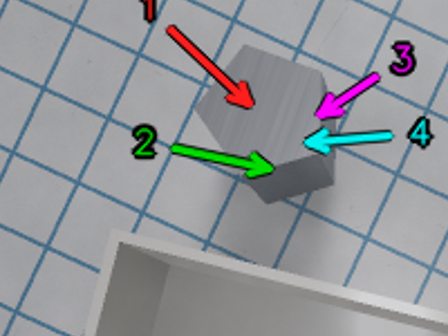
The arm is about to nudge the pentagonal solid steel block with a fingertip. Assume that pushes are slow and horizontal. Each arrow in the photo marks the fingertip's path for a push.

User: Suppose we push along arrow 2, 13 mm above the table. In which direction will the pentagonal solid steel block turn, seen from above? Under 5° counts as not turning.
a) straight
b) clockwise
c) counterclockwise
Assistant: c
